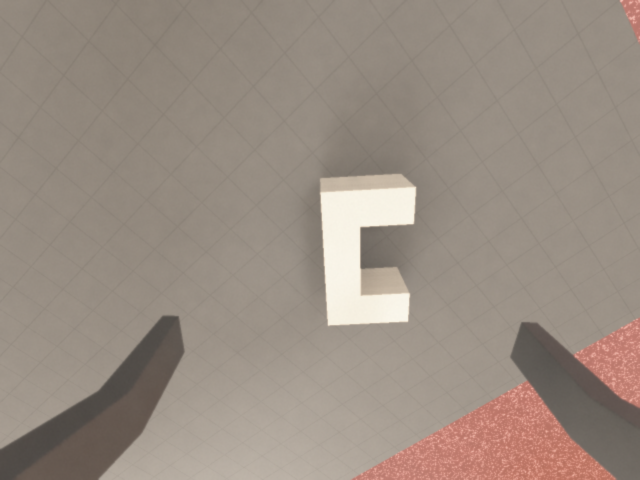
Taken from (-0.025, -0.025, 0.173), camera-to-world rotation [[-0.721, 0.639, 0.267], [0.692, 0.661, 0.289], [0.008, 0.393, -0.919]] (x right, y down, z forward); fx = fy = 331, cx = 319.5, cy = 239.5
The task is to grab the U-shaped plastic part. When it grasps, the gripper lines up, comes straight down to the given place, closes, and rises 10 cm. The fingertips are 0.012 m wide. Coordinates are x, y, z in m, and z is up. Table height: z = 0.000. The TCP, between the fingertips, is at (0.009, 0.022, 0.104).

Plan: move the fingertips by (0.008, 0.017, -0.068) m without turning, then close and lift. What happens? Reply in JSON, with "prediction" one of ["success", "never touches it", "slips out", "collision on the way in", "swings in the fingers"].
{"prediction": "never touches it"}
